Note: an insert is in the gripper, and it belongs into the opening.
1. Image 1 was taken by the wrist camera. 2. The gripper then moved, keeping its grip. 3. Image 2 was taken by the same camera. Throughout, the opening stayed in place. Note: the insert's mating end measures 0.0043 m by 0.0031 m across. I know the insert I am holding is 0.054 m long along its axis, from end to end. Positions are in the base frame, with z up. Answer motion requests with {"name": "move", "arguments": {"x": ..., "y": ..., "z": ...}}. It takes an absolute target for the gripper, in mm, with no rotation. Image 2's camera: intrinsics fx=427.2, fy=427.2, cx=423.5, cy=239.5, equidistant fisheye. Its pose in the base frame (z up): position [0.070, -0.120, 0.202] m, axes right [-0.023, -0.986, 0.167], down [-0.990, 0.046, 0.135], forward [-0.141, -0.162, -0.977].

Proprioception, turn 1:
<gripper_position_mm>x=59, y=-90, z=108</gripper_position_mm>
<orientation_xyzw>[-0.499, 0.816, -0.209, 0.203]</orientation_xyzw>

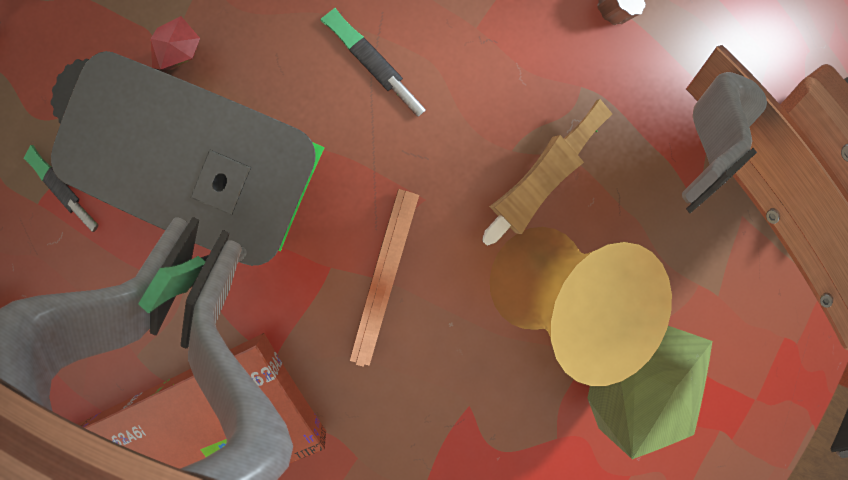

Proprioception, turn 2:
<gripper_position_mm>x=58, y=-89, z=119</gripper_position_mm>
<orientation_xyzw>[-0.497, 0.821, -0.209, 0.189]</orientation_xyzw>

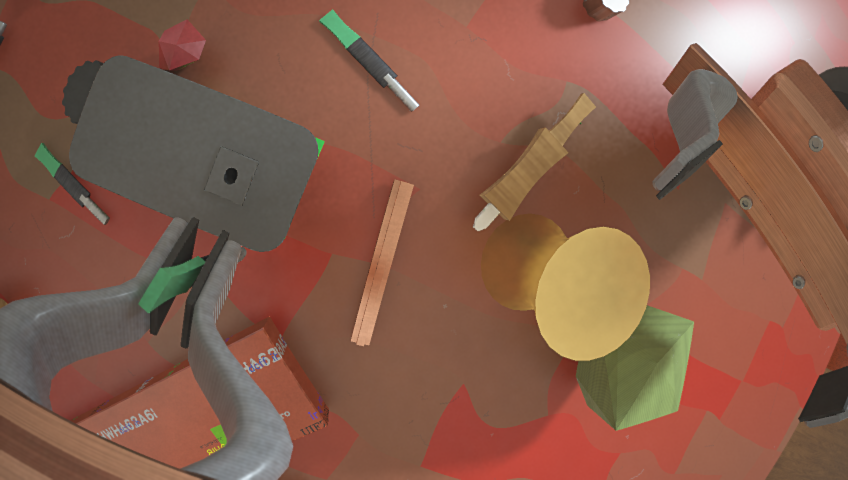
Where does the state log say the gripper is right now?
x=58, y=-89, z=119
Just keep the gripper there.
{"name": "move", "arguments": {"x": 58, "y": -89, "z": 119}}
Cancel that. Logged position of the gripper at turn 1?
x=59, y=-90, z=108
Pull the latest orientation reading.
[-0.497, 0.821, -0.209, 0.189]
